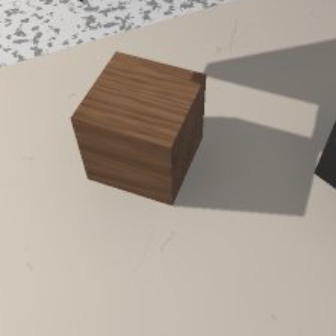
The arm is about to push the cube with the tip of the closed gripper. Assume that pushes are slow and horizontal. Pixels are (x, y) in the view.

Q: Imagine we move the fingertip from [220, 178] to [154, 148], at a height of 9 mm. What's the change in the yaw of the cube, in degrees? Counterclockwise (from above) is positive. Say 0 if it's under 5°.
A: 0
